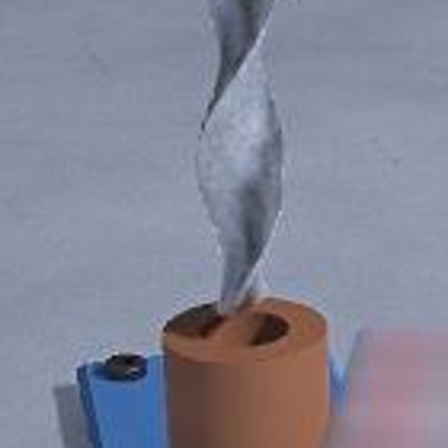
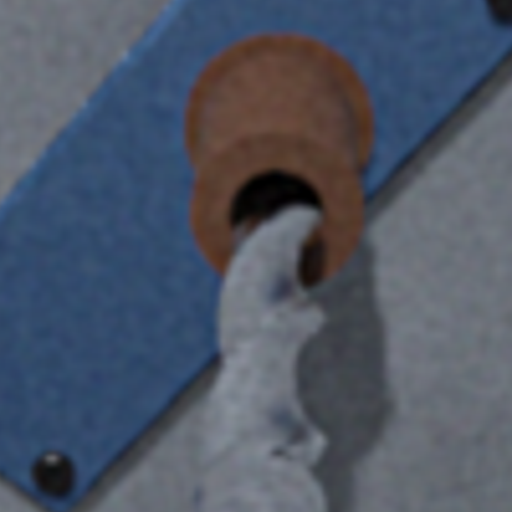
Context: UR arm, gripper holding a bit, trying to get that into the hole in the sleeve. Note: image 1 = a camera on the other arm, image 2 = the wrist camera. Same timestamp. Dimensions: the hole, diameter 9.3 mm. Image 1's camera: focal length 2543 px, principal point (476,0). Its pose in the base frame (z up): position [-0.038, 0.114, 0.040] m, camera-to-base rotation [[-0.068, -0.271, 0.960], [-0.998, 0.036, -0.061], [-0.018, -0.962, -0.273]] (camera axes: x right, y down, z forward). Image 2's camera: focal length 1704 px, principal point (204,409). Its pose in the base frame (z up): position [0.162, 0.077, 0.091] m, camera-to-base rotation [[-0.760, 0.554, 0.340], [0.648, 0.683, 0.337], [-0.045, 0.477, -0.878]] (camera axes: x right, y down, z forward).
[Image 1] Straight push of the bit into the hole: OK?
Yes. It's lined up and straight, so guide it straight in.
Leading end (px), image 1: (242,298)
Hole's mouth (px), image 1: (244,329)
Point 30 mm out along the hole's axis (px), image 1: (231,45)
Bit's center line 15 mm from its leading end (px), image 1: (240,158)
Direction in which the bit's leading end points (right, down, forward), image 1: [-0.01, 0.96, 0.28]
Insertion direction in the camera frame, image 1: [0.02, 0.96, 0.27]
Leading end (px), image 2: (277,229)
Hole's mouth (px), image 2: (276,215)
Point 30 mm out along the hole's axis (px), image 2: (273,355)
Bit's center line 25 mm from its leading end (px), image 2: (270,339)
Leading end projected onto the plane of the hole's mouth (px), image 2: (277,215)
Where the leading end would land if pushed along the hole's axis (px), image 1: (243,329)
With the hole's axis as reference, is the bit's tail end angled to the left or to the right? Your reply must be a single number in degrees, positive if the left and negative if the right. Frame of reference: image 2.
0.9
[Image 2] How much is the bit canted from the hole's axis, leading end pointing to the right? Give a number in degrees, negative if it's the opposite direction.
0.9
